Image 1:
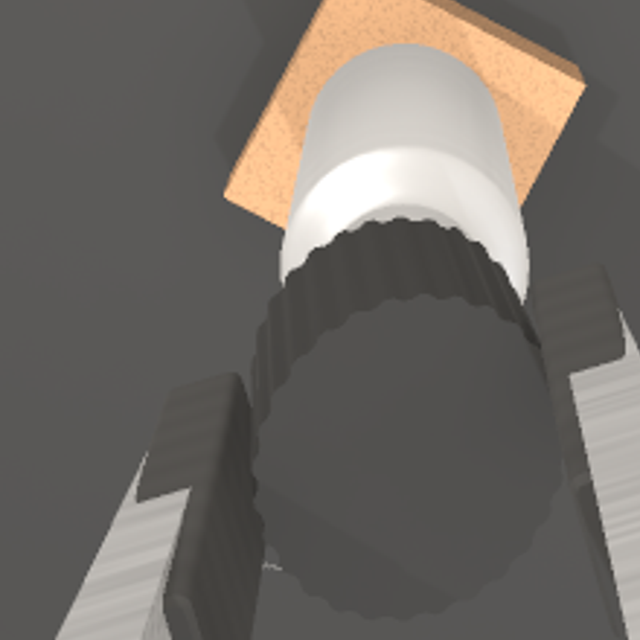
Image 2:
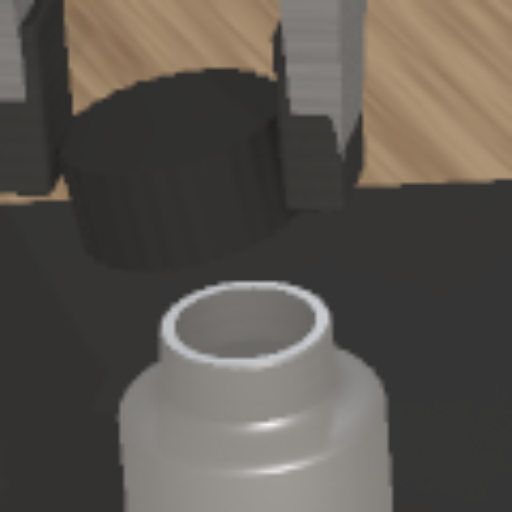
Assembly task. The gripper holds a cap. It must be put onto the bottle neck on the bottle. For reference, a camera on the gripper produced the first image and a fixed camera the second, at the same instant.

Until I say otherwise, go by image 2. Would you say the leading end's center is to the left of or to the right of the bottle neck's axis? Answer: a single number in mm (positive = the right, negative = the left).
-5.8
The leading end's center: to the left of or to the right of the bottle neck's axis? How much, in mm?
Left, 5.8 mm
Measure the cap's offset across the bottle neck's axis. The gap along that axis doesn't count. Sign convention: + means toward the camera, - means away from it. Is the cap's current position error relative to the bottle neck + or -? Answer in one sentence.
The error is +.
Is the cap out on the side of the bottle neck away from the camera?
No
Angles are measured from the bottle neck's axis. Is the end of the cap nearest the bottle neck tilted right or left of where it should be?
right
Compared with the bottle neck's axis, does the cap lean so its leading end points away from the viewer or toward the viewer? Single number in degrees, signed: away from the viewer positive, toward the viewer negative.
-4
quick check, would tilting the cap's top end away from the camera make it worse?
yes
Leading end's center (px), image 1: x=391, y=357
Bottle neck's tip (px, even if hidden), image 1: x=405, y=328
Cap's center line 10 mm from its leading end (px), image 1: x=406, y=422
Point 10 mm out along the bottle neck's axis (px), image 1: x=405, y=380
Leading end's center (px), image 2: x=194, y=215
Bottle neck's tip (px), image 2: x=245, y=322
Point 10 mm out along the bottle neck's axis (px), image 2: x=240, y=260
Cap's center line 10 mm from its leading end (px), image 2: x=177, y=151
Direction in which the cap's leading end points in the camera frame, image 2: [0.22, 0.90, 0.37]
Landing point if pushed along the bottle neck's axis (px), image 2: x=207, y=369
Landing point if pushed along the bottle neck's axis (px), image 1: x=393, y=233
